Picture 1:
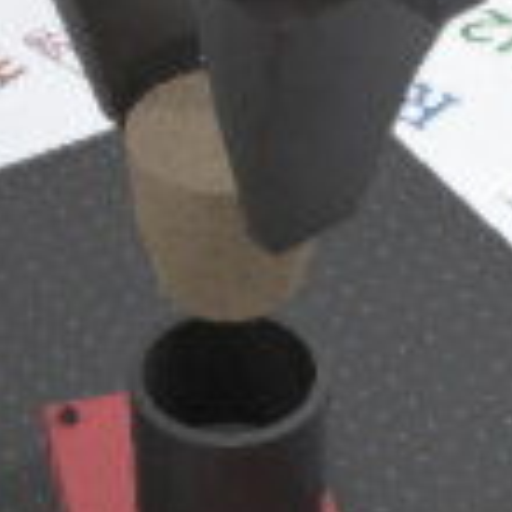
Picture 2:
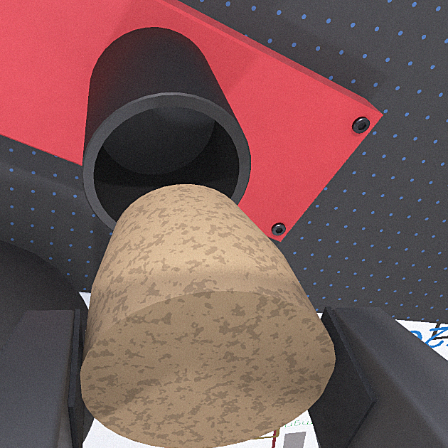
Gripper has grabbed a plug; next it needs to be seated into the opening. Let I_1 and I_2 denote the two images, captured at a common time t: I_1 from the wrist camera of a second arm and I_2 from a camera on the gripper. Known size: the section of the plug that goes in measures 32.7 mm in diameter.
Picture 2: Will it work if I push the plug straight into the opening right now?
Yes. It's lined up and straight, so guide it straight in.
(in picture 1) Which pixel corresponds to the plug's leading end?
(228, 273)
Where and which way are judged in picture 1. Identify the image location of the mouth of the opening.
(228, 371)
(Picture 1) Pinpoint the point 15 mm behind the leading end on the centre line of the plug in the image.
(228, 208)
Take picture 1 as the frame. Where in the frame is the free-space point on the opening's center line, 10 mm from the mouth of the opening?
(228, 333)
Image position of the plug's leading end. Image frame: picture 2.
(179, 243)
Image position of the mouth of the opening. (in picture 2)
(166, 178)
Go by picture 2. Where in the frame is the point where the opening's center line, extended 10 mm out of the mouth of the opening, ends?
(170, 201)
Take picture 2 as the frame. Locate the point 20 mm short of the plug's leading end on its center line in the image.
(193, 320)
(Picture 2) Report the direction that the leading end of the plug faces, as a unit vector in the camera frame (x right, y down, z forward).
[-0.03, -0.65, 0.76]
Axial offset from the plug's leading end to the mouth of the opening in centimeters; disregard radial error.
2.5 cm
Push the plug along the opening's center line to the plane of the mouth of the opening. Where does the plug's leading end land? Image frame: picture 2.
(166, 178)
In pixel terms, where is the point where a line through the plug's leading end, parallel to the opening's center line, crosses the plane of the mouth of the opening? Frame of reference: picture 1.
(229, 371)
